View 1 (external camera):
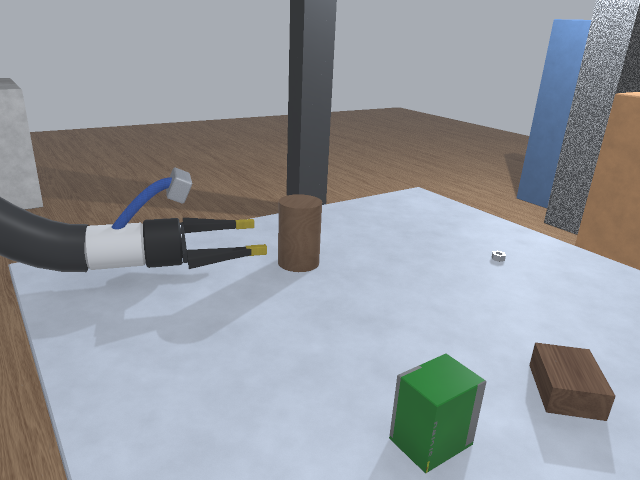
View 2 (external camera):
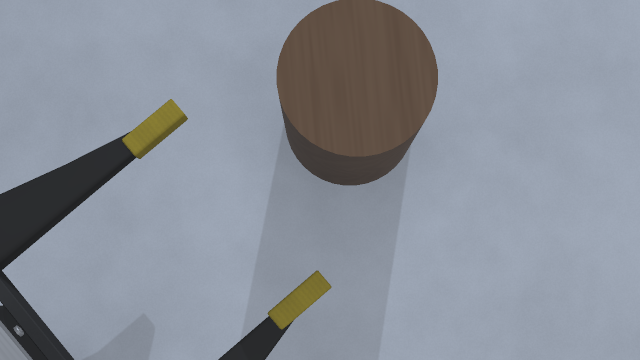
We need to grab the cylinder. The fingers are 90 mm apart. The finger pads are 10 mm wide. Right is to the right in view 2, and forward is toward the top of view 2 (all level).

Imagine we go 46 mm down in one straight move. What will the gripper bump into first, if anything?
The table
